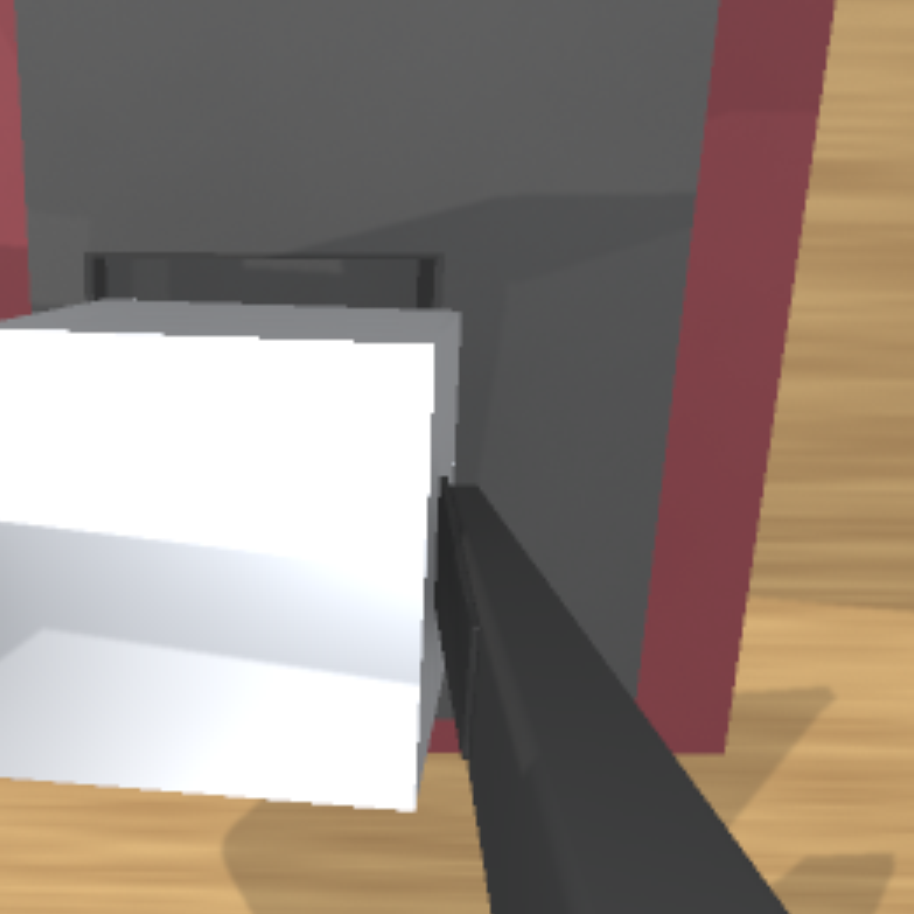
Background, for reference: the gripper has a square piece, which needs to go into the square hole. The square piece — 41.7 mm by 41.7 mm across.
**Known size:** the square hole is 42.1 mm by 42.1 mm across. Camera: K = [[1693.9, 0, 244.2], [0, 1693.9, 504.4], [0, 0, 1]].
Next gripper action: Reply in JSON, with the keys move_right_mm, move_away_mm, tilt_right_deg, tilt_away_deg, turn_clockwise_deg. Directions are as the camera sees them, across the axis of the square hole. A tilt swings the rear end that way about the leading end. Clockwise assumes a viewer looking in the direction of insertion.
{"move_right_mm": -1.2, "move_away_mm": -0.3, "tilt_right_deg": 9, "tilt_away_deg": 16, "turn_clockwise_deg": 0}
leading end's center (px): (274, 483)
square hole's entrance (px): (262, 420)
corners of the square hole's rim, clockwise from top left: (91, 260), (436, 261), (420, 567), (103, 566)
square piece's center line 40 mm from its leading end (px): (210, 549)
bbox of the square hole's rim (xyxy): [91, 260, 436, 567]
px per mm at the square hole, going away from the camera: 7.2
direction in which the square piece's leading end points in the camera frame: [0.17, -0.17, 0.97]
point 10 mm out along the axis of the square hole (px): (263, 451)
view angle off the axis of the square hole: 23°
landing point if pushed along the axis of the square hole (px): (272, 422)
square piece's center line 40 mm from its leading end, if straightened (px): (281, 656)
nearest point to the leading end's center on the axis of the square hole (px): (264, 481)
